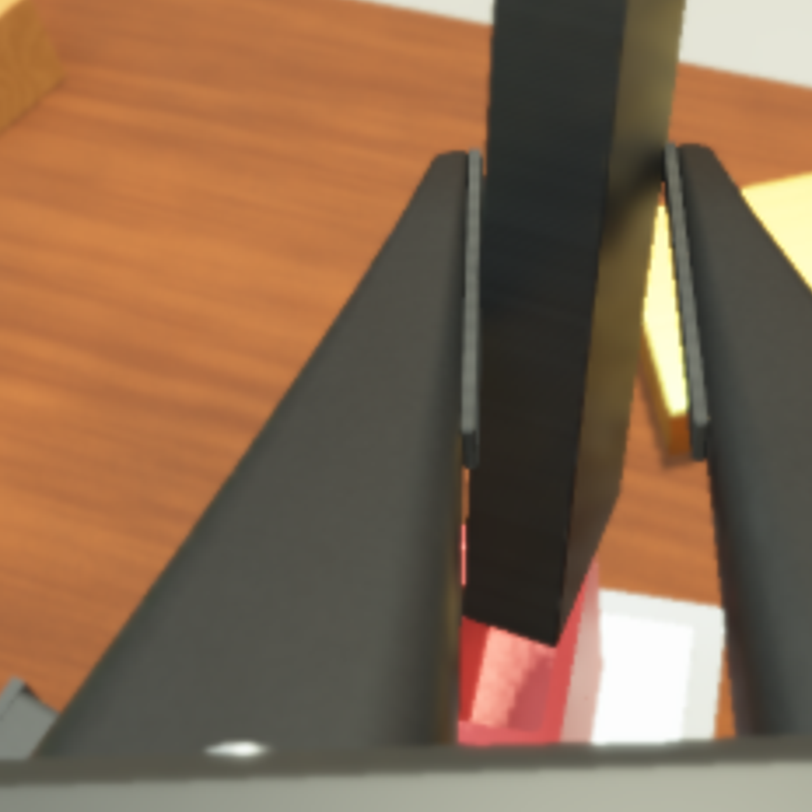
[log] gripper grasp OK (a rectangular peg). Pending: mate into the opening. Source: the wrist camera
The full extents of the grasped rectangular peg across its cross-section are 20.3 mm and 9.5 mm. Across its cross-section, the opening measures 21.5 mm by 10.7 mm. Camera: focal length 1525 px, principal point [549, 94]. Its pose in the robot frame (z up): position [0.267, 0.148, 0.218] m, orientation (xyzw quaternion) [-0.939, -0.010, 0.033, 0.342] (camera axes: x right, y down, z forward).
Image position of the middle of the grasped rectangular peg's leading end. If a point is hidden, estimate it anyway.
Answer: [544, 550]
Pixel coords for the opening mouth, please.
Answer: [510, 625]
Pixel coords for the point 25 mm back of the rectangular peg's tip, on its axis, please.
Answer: [562, 364]
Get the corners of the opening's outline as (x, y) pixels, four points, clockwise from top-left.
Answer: [482, 525], [575, 539], [540, 734], [441, 717]
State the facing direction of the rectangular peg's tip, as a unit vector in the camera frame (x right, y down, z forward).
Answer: [-0.06, 0.82, 0.56]
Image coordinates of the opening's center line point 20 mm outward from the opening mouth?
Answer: [495, 548]
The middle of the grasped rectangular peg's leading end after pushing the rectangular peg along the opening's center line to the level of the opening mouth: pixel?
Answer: [555, 632]
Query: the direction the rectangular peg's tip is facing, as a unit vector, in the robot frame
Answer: [-0.11, -0.27, -0.96]
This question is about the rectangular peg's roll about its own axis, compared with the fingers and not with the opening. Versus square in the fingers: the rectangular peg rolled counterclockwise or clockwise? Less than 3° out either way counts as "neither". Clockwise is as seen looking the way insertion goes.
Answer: Clockwise
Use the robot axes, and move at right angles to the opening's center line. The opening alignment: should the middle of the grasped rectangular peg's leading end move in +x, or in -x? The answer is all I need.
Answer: -x
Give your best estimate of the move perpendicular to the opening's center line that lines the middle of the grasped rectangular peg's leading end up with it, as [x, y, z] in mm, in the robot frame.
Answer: [-4.9, 0.7, 0.0]
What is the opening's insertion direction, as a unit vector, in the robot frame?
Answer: [0.00, 0.00, -1.00]
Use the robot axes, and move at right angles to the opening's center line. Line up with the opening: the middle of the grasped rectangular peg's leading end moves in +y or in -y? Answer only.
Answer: +y
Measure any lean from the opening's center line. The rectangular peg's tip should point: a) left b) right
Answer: b
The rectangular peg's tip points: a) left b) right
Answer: a
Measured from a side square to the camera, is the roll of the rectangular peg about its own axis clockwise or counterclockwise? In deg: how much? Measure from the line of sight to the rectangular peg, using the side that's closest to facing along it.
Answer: 15° clockwise
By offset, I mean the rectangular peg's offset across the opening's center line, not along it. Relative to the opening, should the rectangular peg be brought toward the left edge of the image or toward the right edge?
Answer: It should be brought toward the left edge.
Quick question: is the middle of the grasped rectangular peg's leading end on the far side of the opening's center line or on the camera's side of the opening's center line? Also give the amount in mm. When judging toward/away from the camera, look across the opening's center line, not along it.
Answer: 1.7 mm to the camera's side
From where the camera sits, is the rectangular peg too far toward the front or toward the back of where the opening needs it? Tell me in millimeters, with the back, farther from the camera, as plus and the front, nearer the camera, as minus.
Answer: -1.7 mm
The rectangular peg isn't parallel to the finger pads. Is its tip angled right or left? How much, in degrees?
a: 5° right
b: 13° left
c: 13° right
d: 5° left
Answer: d
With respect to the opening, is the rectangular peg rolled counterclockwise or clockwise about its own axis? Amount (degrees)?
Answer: 9° clockwise
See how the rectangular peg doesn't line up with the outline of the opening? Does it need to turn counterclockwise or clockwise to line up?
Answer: counterclockwise
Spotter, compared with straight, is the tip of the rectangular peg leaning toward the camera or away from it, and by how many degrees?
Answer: Toward the camera, 14°
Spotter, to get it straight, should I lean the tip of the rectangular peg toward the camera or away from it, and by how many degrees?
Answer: Away from the camera, 14°
